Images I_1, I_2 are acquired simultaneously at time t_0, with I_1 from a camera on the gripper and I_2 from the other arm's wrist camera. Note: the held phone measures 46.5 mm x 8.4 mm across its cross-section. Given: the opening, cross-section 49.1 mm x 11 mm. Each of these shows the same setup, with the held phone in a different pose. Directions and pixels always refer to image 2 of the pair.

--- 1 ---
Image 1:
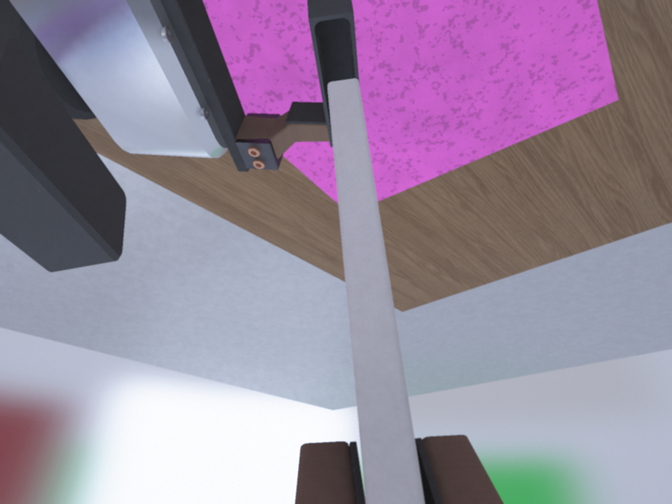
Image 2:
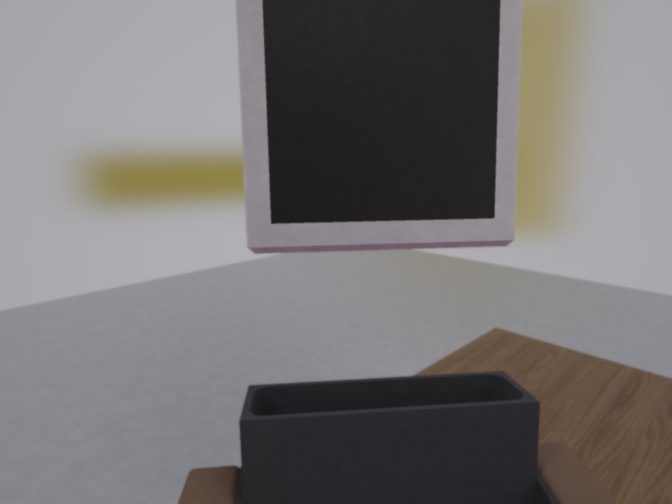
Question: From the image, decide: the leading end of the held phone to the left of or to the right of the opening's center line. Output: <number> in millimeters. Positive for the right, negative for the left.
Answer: -0.8
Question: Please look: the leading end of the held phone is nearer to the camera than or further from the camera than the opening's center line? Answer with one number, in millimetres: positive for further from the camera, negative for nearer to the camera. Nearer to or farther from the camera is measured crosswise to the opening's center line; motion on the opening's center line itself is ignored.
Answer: 1.0
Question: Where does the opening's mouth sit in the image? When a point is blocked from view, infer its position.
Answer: (386, 393)
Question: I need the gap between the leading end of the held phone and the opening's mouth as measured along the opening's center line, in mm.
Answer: 26.9

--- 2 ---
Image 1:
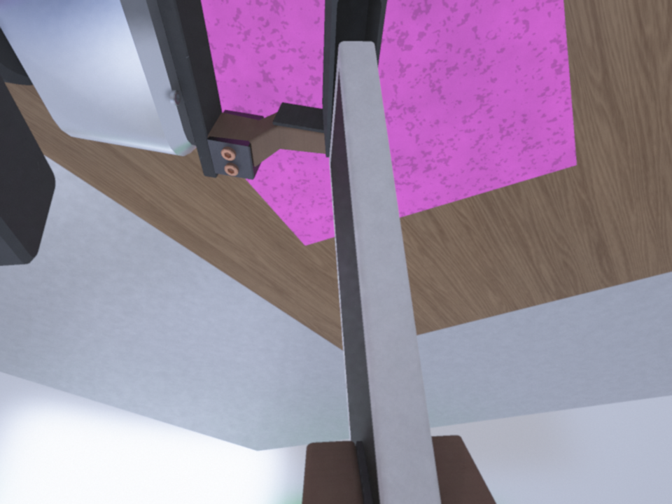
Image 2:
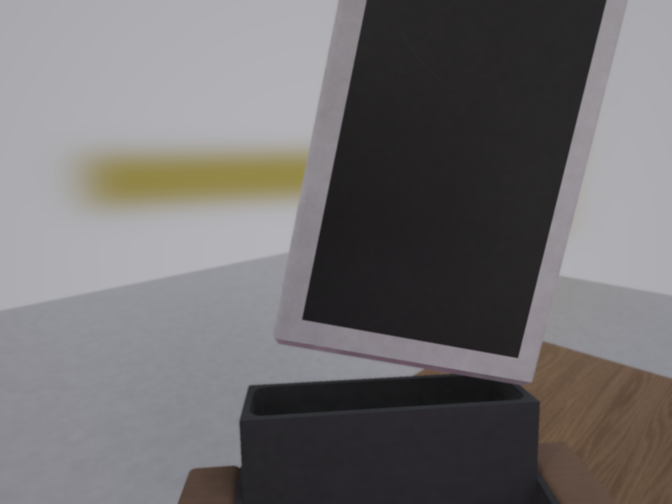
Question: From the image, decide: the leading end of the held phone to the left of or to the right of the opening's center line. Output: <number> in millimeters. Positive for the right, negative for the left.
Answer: 2.7
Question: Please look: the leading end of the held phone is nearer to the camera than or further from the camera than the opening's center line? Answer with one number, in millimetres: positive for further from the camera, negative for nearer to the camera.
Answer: -1.1
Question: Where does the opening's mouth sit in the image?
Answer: (386, 393)
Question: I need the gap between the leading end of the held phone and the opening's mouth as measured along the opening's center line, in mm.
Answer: 7.0

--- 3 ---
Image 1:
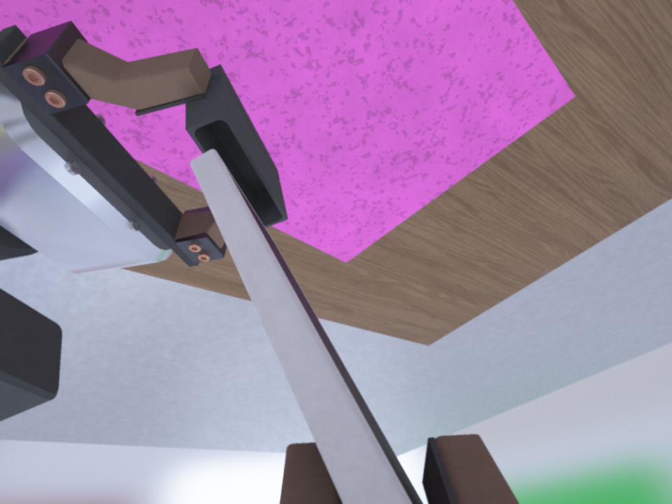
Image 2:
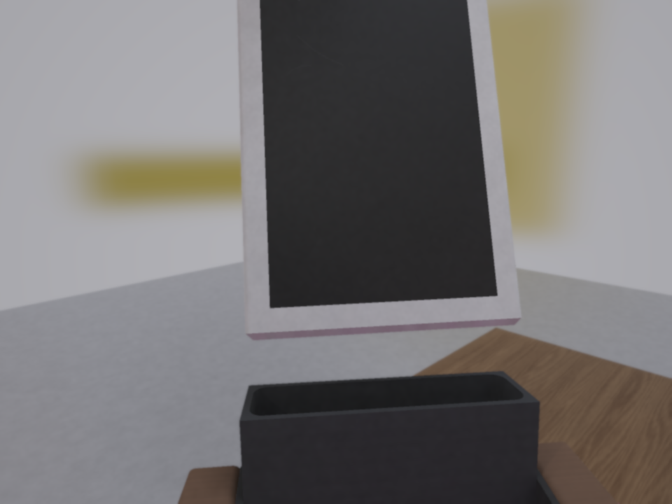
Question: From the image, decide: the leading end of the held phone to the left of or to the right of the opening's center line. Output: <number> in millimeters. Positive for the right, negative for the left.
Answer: -0.4
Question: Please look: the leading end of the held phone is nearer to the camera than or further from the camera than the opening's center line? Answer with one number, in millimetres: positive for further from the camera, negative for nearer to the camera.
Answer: -3.3
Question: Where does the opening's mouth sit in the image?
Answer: (386, 393)
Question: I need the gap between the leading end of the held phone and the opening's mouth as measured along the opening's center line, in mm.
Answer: 12.8

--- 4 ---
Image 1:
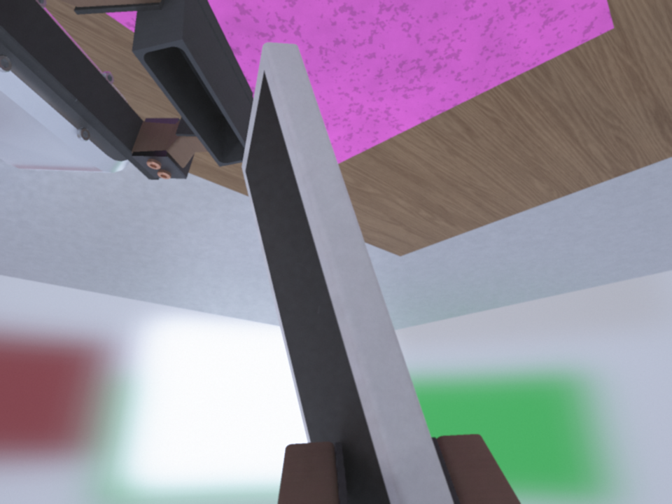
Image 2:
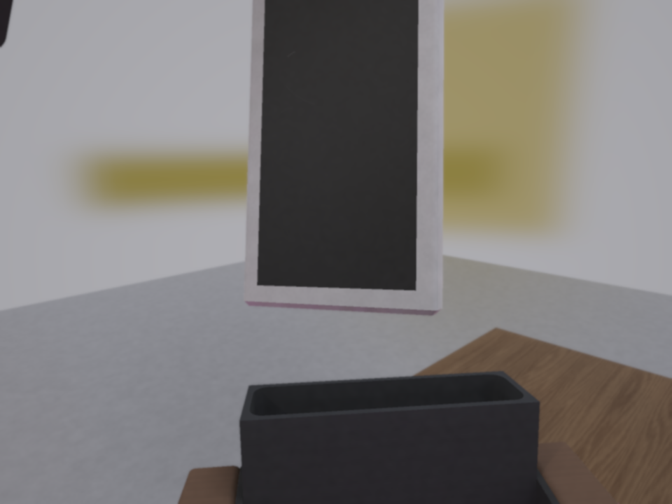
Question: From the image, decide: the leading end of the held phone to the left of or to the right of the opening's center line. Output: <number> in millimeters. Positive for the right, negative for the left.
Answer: -9.8
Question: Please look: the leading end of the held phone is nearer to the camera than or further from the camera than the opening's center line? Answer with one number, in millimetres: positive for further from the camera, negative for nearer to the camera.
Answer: 19.9
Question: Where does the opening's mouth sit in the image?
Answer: (386, 393)
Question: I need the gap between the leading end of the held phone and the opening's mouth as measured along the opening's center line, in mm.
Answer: 10.6
